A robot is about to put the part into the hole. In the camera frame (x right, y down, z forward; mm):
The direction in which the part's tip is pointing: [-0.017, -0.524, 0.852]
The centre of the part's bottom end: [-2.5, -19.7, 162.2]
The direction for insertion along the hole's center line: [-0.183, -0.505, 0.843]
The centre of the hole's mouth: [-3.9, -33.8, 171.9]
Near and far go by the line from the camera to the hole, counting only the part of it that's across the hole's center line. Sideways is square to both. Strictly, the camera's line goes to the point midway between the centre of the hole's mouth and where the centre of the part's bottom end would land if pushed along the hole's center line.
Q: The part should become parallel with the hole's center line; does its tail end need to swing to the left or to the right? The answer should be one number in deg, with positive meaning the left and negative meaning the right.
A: -9
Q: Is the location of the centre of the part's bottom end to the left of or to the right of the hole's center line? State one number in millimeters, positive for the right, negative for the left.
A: -4.1
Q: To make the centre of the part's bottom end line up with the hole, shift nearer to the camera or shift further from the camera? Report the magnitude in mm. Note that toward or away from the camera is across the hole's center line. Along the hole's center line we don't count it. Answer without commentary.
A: Nearer, 6.0 mm
